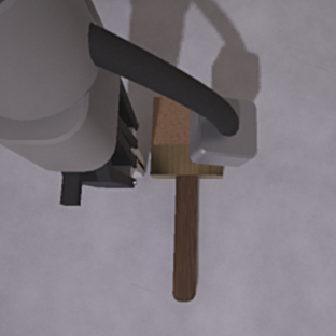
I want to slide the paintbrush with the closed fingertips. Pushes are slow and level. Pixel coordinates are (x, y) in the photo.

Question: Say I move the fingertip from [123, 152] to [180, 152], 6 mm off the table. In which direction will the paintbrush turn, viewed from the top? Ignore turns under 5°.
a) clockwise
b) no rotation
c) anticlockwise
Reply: a
